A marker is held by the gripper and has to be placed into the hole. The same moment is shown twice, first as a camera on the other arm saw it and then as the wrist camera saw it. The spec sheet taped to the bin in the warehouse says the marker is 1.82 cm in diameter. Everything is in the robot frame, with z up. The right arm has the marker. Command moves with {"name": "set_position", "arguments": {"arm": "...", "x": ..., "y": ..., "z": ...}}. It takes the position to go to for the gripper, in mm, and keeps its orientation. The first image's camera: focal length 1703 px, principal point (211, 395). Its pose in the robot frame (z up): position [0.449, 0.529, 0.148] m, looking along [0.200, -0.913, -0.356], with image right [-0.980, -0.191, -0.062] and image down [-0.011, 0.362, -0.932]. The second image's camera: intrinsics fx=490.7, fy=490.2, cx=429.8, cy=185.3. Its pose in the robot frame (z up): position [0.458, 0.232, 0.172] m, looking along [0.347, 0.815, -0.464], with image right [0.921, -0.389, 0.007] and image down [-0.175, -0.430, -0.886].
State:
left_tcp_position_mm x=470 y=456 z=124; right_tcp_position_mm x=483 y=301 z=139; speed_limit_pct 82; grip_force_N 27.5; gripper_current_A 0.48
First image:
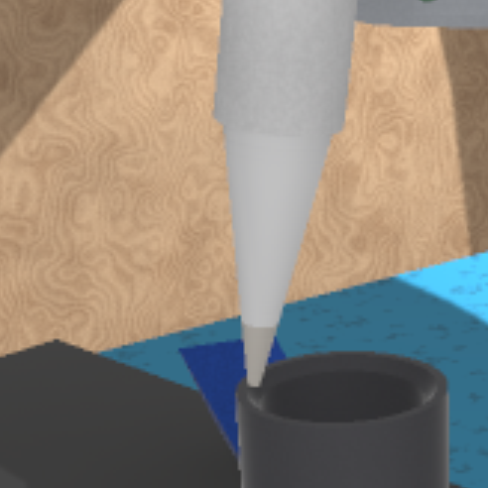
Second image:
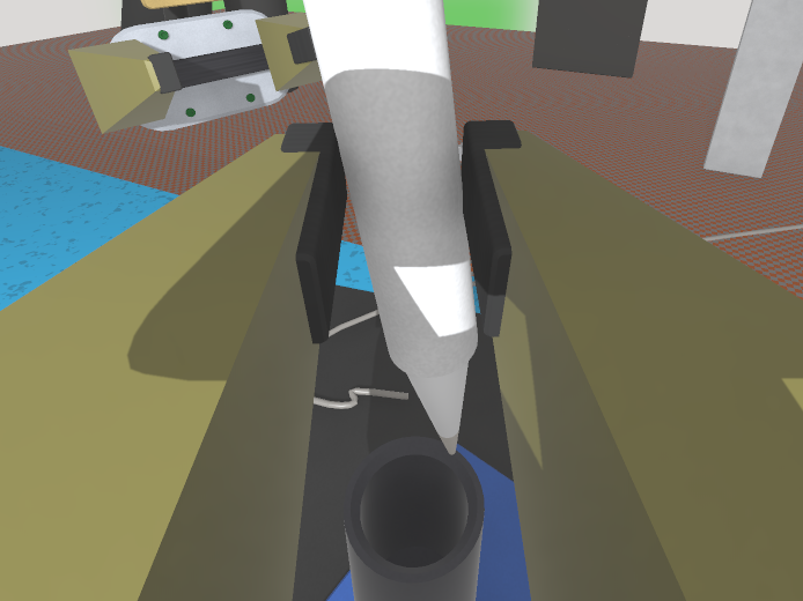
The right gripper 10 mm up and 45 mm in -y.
{"name": "set_position", "arguments": {"arm": "right", "x": 483, "y": 256, "z": 149}}

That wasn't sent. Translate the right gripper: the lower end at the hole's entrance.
{"name": "set_position", "arguments": {"arm": "right", "x": 471, "y": 295, "z": 136}}
